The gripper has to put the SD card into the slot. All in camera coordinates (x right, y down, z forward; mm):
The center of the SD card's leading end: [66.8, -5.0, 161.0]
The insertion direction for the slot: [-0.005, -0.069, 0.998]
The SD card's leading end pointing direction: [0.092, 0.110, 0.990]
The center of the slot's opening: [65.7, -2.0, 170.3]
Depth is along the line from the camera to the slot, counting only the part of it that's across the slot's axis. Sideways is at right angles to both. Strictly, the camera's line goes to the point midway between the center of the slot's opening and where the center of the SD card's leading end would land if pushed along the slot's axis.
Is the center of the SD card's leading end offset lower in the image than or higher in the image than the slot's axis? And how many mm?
4 mm higher
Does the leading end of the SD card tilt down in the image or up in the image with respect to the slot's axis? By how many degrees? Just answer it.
10° down
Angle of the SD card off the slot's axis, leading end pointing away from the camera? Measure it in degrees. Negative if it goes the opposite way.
+7
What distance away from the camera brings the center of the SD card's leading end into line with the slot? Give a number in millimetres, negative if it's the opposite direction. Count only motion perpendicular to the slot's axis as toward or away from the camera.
-1
